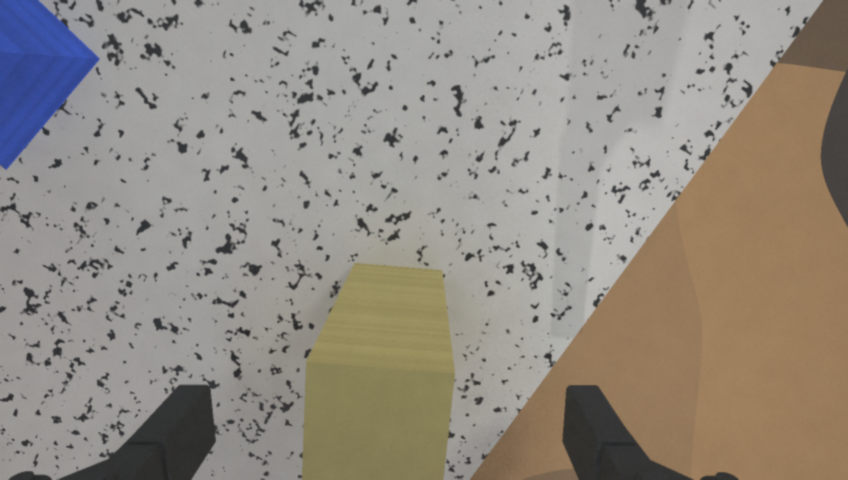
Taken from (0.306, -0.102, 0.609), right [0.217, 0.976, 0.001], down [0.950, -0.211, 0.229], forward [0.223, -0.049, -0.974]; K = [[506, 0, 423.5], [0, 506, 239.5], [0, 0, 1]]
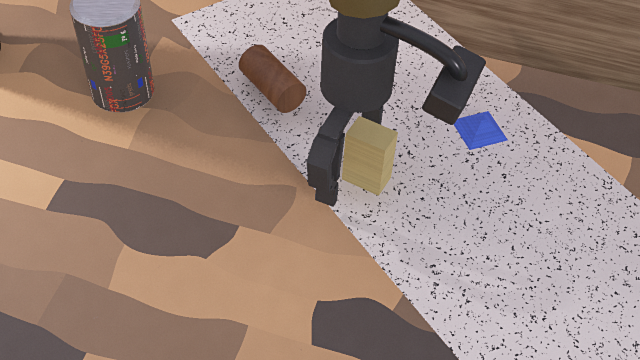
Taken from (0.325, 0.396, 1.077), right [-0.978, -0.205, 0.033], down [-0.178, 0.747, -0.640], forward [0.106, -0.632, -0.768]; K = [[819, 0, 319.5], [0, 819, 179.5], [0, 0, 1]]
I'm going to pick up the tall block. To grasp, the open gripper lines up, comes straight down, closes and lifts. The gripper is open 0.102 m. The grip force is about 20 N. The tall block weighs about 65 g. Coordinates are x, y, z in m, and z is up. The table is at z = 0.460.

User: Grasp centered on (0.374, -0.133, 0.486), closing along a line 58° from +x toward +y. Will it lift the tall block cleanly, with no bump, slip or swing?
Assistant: Yes
